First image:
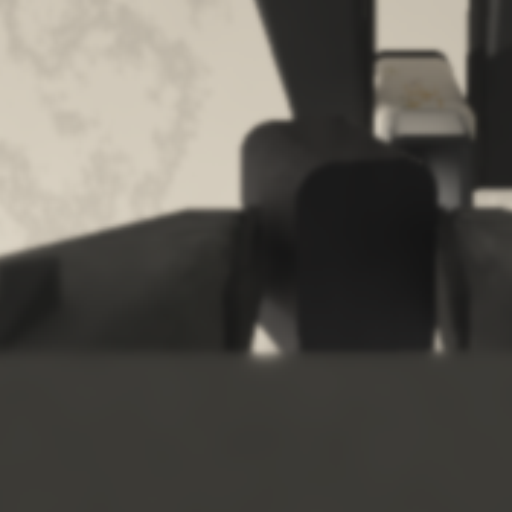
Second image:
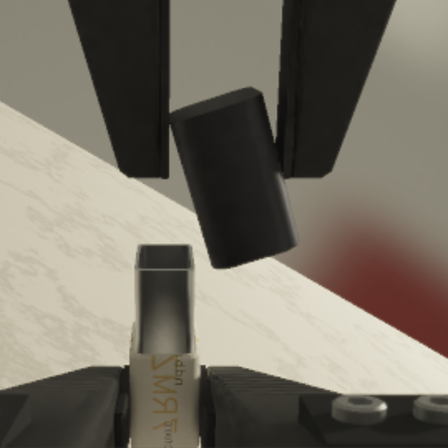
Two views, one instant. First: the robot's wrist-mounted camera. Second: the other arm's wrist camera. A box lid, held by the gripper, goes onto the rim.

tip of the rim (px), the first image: [431, 216]
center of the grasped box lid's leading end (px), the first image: [303, 221]
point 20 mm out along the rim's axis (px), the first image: [442, 262]
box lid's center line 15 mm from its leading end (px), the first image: [340, 253]
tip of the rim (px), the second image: [164, 256]
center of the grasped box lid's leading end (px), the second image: [250, 243]
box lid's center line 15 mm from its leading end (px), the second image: [228, 161]
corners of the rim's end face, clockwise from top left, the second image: [137, 243], [191, 243], [195, 270], [133, 270]
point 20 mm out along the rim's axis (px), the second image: [164, 141]
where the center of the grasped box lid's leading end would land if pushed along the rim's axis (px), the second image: [250, 256]
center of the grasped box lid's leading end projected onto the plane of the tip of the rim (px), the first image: [304, 216]

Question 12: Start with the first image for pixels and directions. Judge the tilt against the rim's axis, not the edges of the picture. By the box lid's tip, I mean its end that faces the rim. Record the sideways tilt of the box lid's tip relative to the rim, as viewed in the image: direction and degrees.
Left, 17.3°
